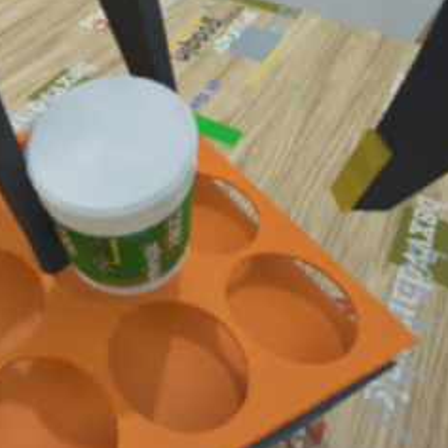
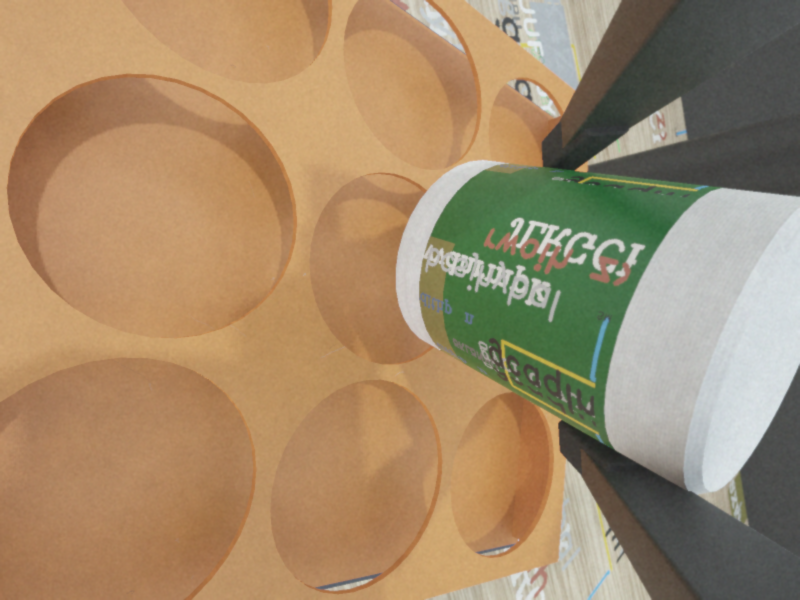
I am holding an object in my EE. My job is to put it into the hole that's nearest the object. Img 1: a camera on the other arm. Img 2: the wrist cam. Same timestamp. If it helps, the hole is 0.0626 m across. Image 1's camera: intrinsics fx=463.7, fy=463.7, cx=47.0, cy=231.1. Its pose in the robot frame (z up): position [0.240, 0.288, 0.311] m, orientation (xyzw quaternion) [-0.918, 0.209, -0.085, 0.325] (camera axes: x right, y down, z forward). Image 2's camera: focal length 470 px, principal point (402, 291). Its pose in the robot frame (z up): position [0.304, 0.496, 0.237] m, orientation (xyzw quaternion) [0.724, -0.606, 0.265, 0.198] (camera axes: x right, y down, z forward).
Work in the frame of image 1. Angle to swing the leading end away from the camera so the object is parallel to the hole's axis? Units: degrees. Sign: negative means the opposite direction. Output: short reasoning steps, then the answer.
Leading end at (126, 238)
50 mm back along its center line: (115, 184)
If it were straight, that would be at (145, 160)
The difference has a component of 23.0 px closer to the camera
At about 1.73 px/mm, that's 23.0 / 1.73 = 13.3 mm
Its rear end leans asin(13.3 / 50) = 15° that way, so its leading end points farther from the camera
Final answer: -15

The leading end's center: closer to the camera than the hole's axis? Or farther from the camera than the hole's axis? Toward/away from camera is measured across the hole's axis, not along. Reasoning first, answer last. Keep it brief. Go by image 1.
Image 1: leading end at (126, 238), hole at (101, 250)
Image 2: leading end at (466, 257), hole at (395, 268)
Let g be the gap along the axis, d the offset away from image 1's camera, and s the offset to the right in image 1
s ≈ 10.7 mm
In image 1 it looks 7.9 mm out along the axis: 0.61 g + 0.79 d - 0.03 s = 7.9
In image 2 it looks 22.2 mm out along the axis: 0.62 g - 0.41 d + 0.67 s = 22.2
Solving: g = 20.6 mm, d = -5.5 mm
Final answer: Closer

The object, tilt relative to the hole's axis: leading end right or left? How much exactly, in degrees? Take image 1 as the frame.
11° right

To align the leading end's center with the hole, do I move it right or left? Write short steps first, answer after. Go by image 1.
Leading end at (126, 238), hole at (101, 250)
Gap along the axis ≈ 20.6 mm
Pushed straight in, it lands at (120, 263)
Its miss has a component of 20.8 px right
Scale that way ≈ 1.94 px/mm
Offset = 20.8 / 1.94 = 10.7 mm
Final answer: Left
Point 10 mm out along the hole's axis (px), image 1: (103, 239)
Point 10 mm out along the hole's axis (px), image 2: (415, 266)
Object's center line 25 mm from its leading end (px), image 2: (533, 279)
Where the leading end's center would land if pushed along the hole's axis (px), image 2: (423, 262)
